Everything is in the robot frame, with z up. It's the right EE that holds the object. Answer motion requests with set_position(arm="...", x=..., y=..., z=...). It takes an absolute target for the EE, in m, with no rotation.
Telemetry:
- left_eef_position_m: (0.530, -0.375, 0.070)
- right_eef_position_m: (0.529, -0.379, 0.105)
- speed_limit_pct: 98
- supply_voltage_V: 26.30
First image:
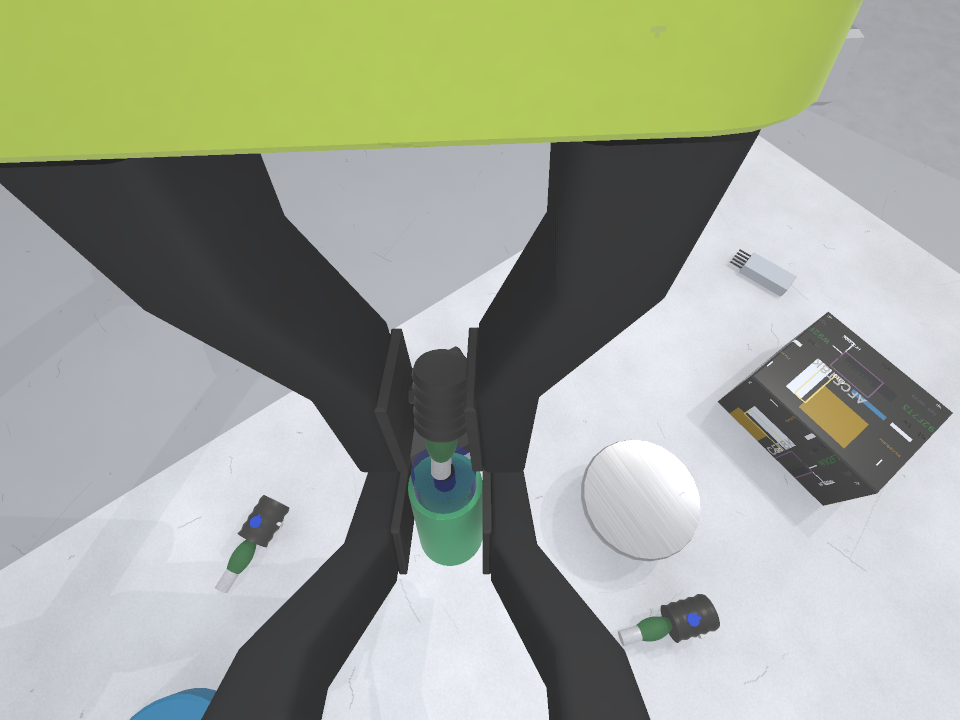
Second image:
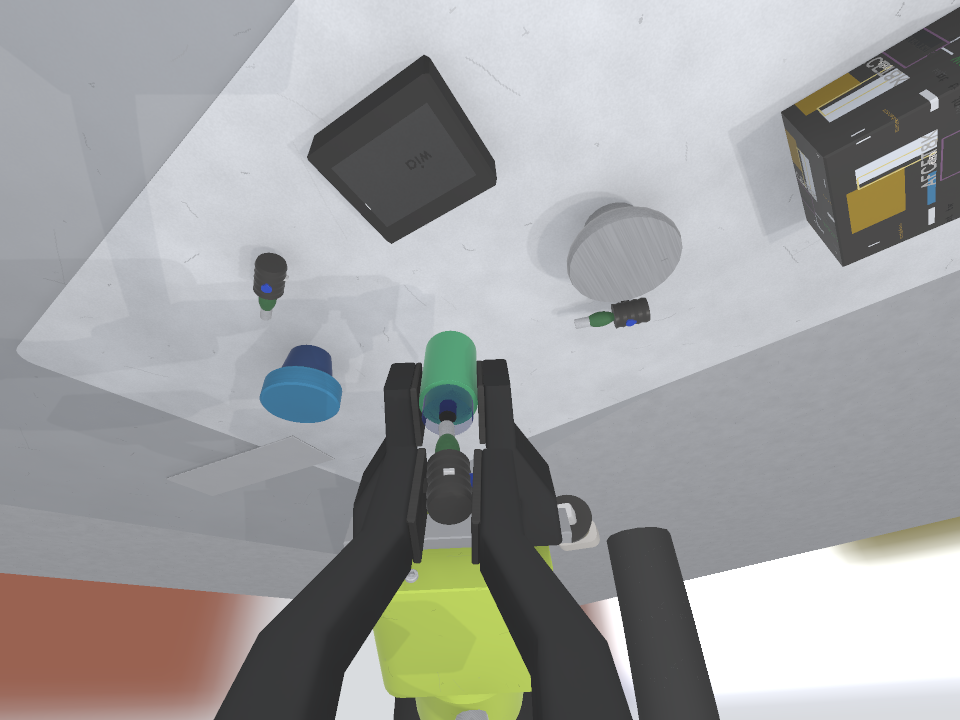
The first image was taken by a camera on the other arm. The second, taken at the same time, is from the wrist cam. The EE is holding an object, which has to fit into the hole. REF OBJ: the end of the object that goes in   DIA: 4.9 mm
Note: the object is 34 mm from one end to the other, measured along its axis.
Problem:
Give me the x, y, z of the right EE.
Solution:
(0.529, -0.379, 0.105)
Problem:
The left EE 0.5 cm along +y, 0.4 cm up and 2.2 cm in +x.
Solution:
set_position(arm="left", x=0.552, y=-0.370, z=0.074)
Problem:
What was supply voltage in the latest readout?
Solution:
26.30 V
